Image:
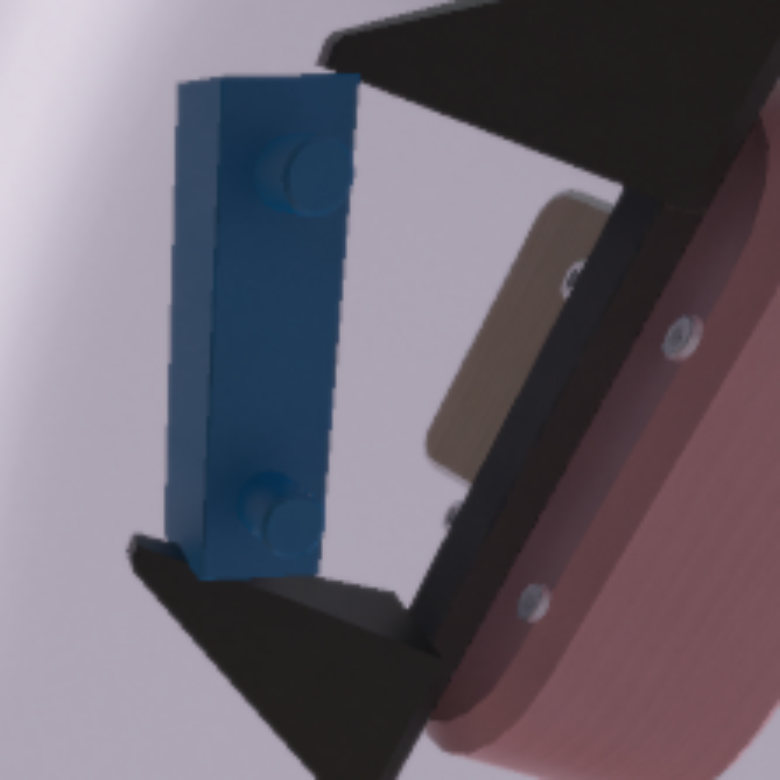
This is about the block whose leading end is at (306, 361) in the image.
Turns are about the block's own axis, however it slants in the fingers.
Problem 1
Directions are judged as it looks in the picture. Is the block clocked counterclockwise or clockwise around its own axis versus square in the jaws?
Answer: counterclockwise
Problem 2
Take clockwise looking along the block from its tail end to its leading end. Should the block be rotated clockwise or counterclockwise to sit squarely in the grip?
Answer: counterclockwise
